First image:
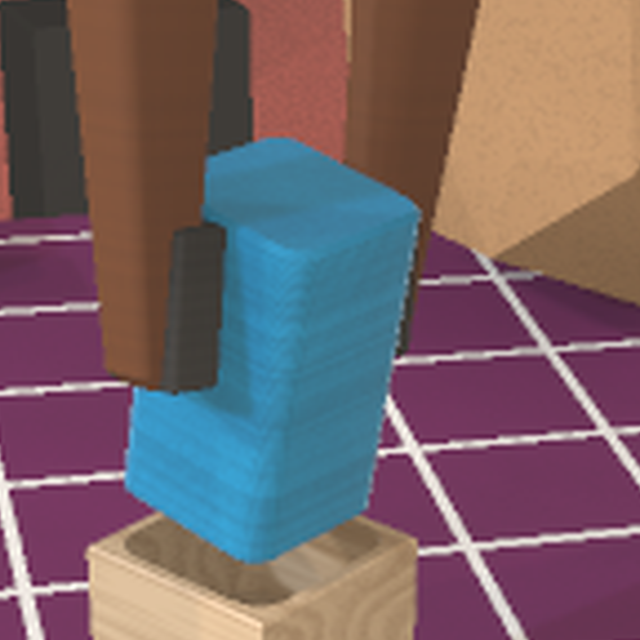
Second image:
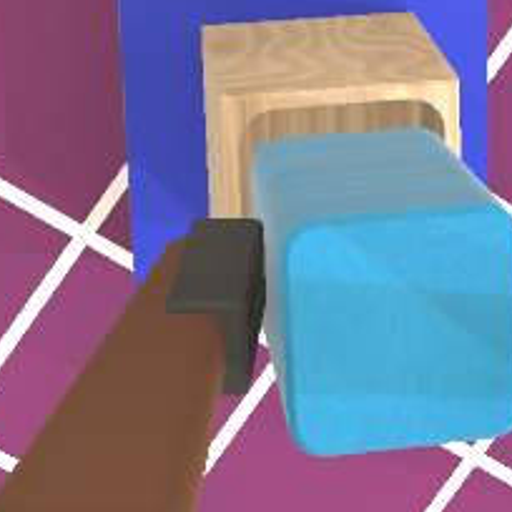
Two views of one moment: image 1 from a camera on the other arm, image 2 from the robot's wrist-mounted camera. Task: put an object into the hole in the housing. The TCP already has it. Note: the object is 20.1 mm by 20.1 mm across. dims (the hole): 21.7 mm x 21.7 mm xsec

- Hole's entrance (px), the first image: [253, 541]
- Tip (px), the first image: [246, 498]
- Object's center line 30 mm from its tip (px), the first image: [282, 241]
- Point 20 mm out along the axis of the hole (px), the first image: [251, 369]
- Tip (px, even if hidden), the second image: [352, 228]
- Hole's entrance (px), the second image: [344, 201]
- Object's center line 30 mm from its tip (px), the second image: [396, 313]
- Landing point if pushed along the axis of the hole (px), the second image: [344, 210]
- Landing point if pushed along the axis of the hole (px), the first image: [247, 538]
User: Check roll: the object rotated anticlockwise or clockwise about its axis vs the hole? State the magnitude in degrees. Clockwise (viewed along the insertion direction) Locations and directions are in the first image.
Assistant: 0 degrees
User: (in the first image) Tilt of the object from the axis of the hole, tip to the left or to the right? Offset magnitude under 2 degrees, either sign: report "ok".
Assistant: Left
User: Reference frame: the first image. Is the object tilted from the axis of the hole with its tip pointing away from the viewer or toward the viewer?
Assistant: Away
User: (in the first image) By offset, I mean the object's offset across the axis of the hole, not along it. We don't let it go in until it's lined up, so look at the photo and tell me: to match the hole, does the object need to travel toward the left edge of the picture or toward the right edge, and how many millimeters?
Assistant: Toward the right edge, 0.7 mm
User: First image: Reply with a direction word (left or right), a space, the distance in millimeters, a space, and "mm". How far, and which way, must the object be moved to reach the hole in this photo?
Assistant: right 0.7 mm
